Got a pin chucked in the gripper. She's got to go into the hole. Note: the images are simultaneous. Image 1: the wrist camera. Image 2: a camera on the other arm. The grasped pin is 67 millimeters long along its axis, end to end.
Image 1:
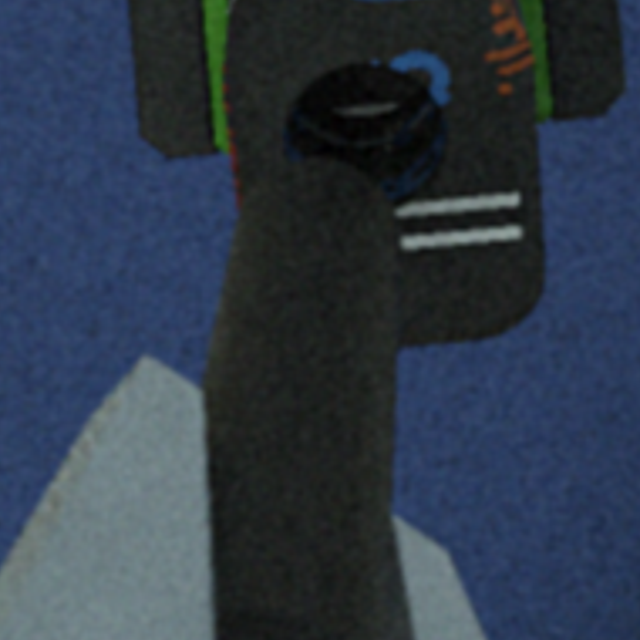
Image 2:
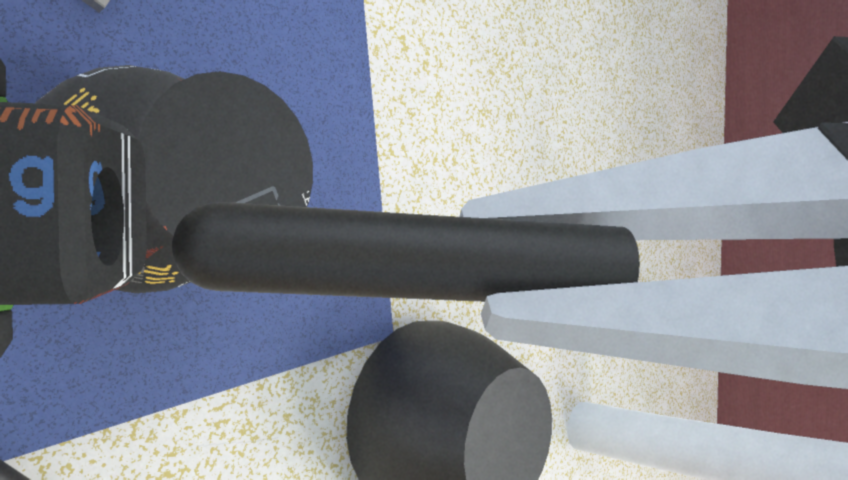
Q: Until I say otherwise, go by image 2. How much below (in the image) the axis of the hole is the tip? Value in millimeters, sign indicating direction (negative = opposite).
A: 4

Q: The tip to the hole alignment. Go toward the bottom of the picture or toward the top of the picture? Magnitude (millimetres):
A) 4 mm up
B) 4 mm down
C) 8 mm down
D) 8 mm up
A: A

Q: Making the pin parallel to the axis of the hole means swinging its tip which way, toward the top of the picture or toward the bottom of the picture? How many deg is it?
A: 2.8° down

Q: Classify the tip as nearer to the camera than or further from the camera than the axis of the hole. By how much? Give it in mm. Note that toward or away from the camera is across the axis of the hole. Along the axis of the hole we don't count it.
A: 2 mm further

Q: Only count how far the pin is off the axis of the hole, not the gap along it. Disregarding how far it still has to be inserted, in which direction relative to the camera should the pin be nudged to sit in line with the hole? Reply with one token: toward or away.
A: toward
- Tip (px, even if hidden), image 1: (321, 211)
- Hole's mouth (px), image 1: (365, 141)
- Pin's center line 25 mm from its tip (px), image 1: (303, 353)
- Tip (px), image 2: (174, 244)
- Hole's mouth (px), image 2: (109, 216)
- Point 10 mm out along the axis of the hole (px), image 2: (188, 217)
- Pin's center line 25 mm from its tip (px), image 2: (353, 253)
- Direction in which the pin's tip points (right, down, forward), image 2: [-0.99, -0.05, -0.15]
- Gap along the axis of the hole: 8 mm
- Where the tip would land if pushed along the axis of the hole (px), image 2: (115, 243)
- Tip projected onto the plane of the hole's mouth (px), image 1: (320, 171)

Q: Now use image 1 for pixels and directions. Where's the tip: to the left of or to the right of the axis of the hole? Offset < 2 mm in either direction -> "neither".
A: Left

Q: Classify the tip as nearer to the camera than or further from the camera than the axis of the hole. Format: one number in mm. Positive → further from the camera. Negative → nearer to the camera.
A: 2

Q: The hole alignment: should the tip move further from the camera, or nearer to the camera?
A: Nearer
